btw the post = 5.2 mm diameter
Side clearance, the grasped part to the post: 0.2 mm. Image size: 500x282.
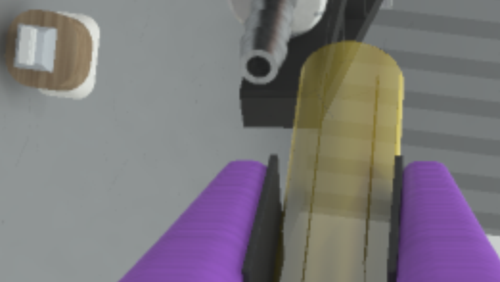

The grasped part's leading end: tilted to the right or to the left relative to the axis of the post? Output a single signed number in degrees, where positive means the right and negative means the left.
-2
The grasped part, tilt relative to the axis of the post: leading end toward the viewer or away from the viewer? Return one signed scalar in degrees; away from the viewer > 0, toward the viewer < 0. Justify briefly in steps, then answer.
If it were straight, the grasped part would be seen about 30° from end-on
It's seen about 40° from end-on
Its rear end leans 40 - 30 = 10° away from the viewer, so its leading end points toward the viewer
Answer: -10
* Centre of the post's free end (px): (258, 66)
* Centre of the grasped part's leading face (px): (352, 80)
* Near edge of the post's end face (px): (261, 50)
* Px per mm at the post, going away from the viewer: 8.3
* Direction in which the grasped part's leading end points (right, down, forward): [0.02, -0.72, 0.69]
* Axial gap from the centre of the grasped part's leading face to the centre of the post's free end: 2.0 mm
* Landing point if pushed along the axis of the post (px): (353, 71)
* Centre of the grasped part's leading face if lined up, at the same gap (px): (256, 76)
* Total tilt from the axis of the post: 10°
